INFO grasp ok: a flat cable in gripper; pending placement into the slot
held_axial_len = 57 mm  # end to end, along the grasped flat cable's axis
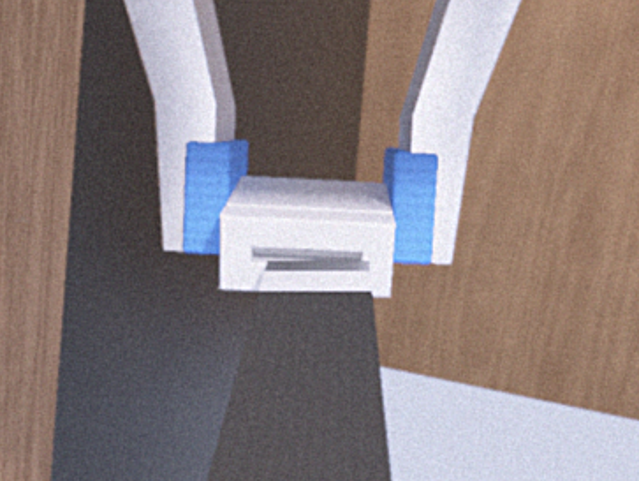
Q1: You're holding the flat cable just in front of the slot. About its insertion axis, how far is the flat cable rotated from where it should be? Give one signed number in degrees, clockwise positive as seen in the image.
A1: -2.9°

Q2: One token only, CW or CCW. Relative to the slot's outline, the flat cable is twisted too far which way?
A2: CCW

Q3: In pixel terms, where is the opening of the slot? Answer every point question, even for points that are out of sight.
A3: x=306, y=258

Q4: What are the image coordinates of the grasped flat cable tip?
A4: x=318, y=264

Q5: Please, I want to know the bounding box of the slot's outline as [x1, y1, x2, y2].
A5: [250, 247, 361, 268]

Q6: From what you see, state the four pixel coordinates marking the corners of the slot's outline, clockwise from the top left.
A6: x=250, y=247, x=361, y=253, x=360, y=268, x=250, y=262

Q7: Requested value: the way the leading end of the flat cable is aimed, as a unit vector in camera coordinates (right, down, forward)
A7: [0.00, -0.26, 0.96]

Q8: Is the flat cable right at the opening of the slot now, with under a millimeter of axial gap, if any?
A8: yes

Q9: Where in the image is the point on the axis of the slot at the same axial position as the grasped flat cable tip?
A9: x=305, y=259

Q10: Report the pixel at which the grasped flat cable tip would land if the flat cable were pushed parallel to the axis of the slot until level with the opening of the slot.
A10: x=318, y=263

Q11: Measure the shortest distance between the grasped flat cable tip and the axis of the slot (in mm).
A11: 2.0
